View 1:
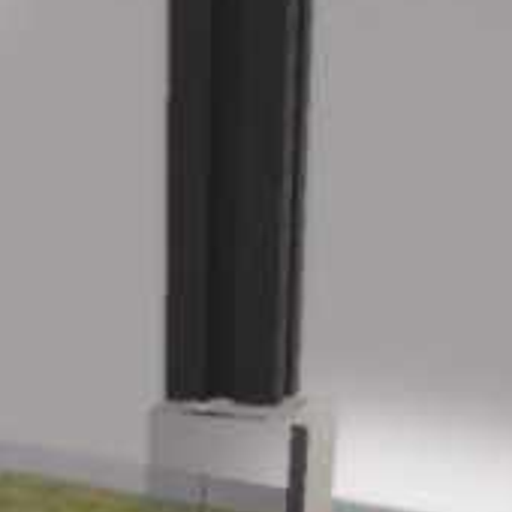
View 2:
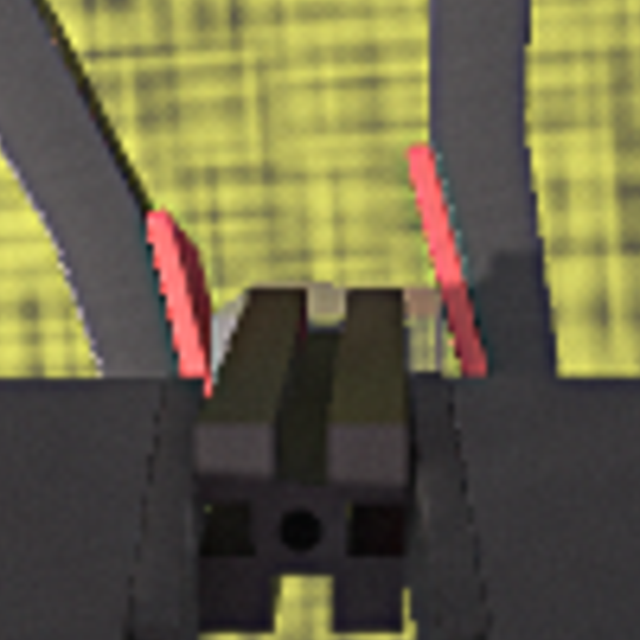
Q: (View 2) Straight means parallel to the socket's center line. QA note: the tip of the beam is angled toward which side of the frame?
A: Left
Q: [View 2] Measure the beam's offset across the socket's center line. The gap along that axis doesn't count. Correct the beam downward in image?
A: Yes
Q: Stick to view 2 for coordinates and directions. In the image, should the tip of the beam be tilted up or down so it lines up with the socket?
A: down
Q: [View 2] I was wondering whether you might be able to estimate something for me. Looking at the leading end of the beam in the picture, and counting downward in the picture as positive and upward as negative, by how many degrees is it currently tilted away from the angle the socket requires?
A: -2.9°
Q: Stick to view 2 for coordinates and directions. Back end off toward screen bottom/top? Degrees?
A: Toward screen bottom, 2.9°
